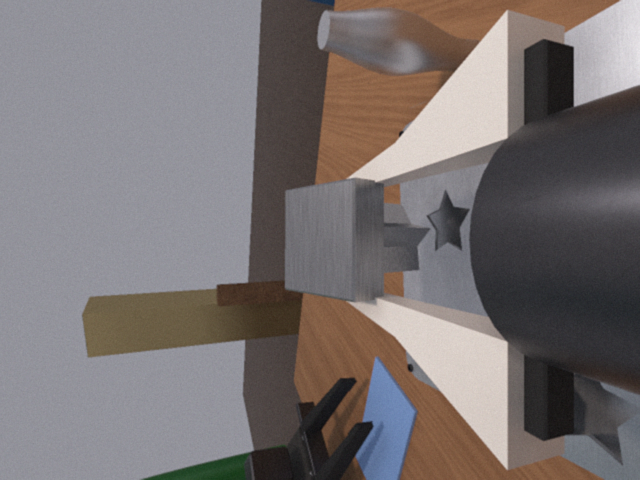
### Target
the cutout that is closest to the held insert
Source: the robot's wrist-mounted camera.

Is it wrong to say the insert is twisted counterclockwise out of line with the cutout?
Yes
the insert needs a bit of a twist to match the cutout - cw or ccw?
ccw
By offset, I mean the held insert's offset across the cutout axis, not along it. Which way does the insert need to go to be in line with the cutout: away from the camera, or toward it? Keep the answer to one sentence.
It needs to go away from the camera.
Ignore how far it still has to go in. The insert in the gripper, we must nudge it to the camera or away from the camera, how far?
Away from the camera, 2.2 mm.
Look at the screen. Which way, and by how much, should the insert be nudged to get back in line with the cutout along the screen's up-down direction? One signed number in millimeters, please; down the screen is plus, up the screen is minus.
-9.0 mm
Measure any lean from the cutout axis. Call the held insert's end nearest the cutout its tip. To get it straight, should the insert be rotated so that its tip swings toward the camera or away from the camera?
Toward the camera
